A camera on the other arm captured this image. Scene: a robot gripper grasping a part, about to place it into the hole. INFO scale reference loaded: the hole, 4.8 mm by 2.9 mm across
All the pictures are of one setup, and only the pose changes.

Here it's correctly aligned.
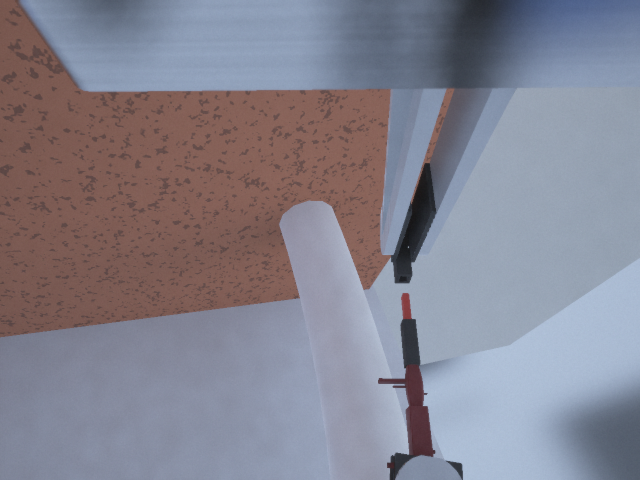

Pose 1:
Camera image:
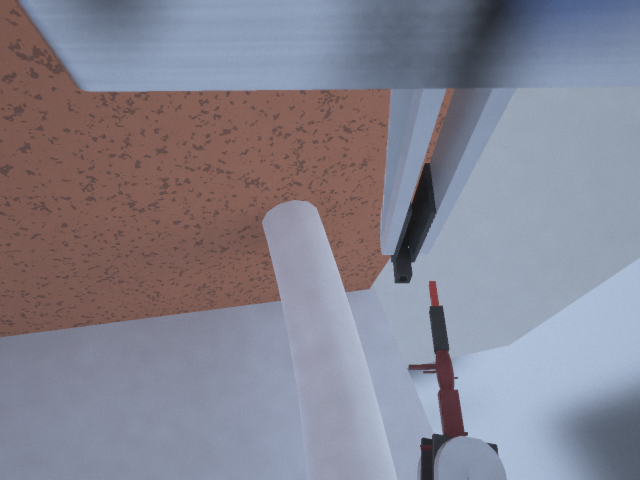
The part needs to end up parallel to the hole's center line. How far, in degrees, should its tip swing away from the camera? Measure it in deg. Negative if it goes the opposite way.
0
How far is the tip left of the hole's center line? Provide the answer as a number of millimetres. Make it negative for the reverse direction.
-10.2
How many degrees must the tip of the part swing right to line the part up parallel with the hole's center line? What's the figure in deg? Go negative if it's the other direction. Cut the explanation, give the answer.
0
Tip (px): (432, 283)
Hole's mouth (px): (403, 279)

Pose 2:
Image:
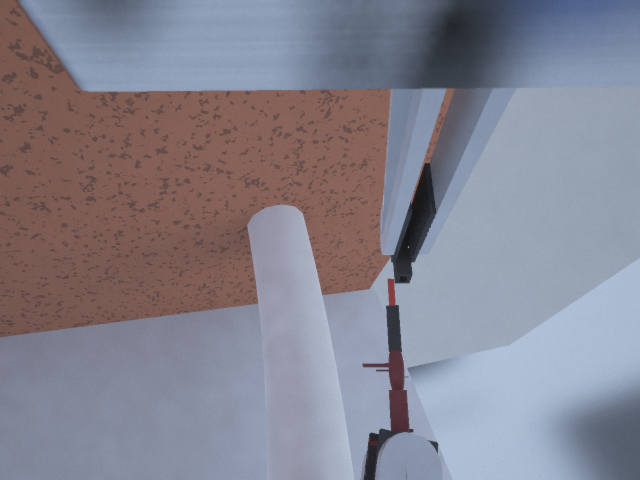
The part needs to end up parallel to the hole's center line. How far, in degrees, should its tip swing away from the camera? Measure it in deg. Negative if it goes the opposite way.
9
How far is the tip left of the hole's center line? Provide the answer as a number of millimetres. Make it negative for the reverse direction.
4.7
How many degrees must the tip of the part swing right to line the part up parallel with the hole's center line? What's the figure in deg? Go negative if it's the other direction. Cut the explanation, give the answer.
-1
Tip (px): (390, 280)
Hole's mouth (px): (403, 279)

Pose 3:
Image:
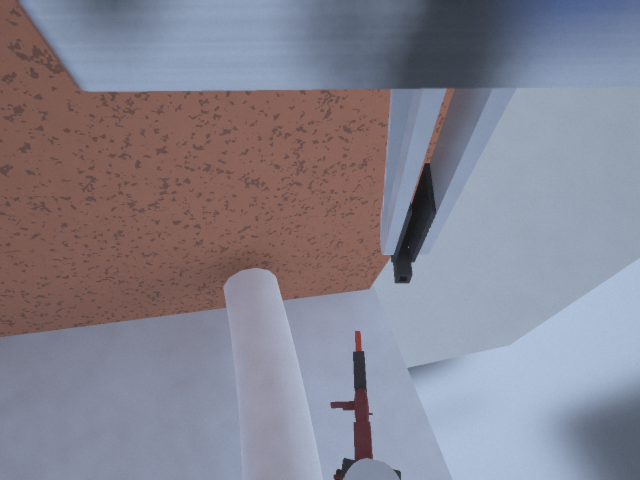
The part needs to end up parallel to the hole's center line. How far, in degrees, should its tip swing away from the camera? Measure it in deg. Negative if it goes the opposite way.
-15
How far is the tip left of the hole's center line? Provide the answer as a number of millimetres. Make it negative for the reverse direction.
19.3
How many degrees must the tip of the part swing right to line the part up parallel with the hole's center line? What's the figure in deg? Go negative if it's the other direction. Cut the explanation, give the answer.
2
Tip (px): (357, 333)
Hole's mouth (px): (403, 279)

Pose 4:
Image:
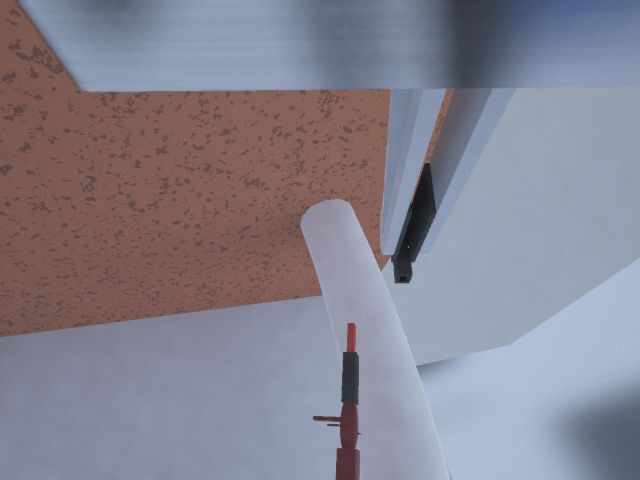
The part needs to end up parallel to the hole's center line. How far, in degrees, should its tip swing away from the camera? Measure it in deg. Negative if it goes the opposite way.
1
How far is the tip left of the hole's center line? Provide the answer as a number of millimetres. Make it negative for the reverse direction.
19.5
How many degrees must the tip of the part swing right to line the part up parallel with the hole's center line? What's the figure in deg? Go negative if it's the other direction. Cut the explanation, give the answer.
-3
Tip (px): (352, 324)
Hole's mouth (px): (403, 279)

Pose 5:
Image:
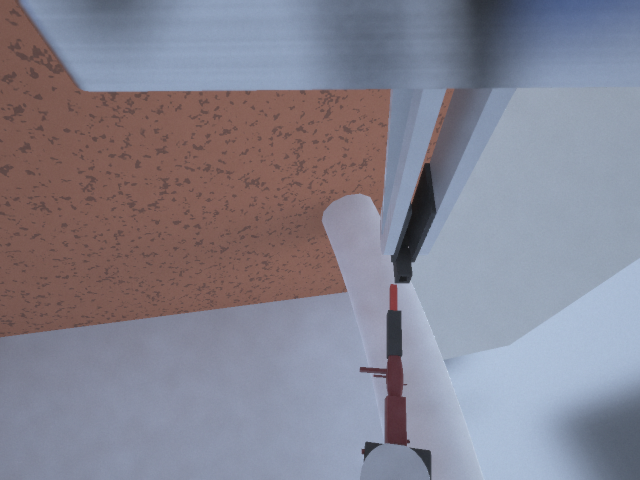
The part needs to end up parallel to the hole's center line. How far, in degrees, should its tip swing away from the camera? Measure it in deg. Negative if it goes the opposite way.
2
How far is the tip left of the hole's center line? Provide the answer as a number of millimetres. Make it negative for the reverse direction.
4.0
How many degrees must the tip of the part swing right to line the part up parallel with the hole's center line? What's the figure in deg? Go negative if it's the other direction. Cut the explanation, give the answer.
-4
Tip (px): (393, 286)
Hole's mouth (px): (403, 279)

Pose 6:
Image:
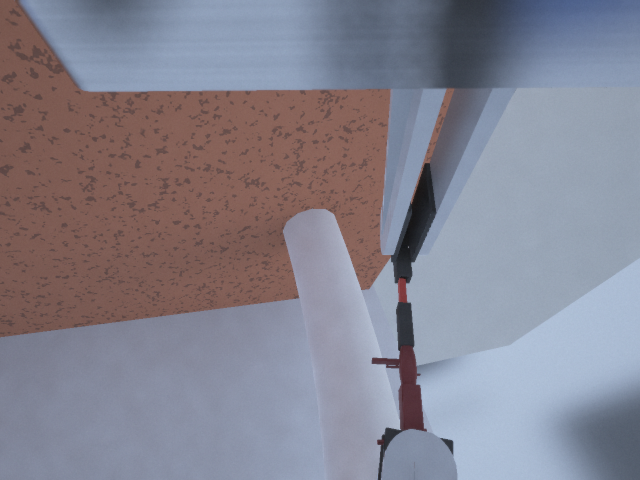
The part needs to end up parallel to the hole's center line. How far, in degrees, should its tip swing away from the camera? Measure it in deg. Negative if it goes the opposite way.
-5
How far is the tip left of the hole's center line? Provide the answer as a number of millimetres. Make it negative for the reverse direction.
0.7
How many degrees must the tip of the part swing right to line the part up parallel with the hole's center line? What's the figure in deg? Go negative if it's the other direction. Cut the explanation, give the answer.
-1
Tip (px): (401, 281)
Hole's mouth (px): (403, 279)
